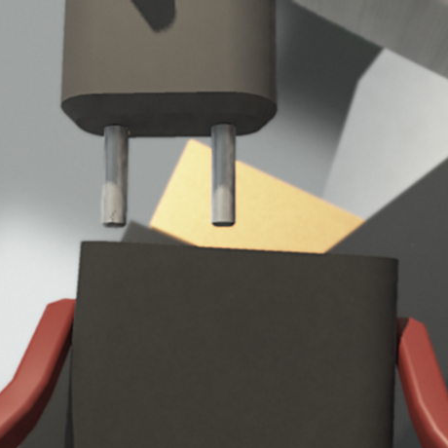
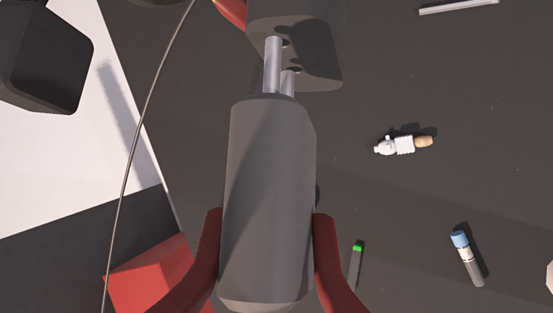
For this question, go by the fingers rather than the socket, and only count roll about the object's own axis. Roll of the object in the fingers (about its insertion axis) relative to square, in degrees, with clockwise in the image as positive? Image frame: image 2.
-14°
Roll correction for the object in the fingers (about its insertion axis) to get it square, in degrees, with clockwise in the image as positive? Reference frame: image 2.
14°
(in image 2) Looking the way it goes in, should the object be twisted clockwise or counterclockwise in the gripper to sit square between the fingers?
It should be twisted clockwise in the gripper.
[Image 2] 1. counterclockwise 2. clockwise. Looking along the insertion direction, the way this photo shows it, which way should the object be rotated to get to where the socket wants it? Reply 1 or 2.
1
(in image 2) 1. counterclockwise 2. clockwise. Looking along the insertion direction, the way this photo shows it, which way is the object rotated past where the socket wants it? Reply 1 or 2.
2
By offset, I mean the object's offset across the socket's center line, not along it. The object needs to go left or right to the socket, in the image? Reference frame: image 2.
Right
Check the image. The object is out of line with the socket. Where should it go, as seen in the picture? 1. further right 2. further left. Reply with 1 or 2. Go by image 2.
1
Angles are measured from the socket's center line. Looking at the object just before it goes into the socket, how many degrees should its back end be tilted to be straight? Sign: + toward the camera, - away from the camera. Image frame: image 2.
-4°
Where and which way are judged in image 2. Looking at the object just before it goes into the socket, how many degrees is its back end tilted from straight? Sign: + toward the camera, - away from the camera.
+4°
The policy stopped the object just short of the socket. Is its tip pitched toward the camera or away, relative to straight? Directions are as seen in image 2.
Its tip is pitched away from the camera.
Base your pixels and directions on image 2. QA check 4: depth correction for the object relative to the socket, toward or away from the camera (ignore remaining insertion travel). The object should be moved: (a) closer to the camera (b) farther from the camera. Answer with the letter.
b
